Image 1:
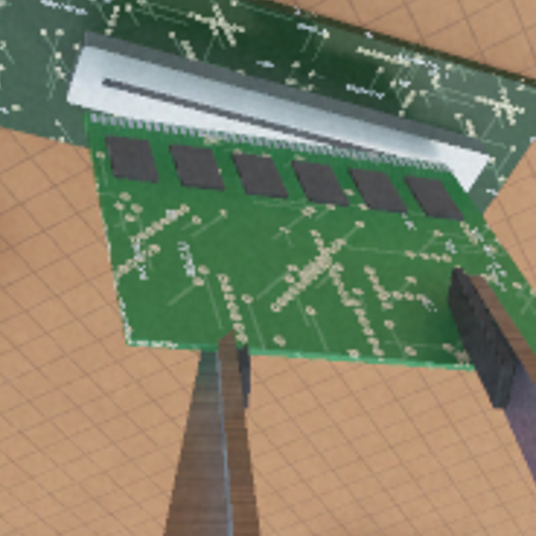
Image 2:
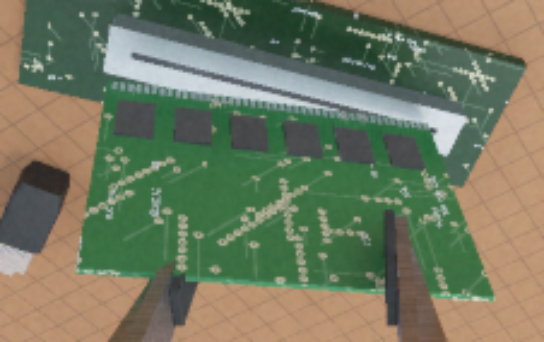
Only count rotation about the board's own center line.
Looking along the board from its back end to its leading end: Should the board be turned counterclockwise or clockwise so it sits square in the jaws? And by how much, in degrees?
Counterclockwise, 15.1°
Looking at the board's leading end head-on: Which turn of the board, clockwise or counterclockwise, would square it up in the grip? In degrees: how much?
Clockwise, 15.1°
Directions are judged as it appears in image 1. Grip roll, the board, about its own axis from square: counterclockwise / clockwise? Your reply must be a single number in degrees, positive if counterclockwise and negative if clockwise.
-15.1
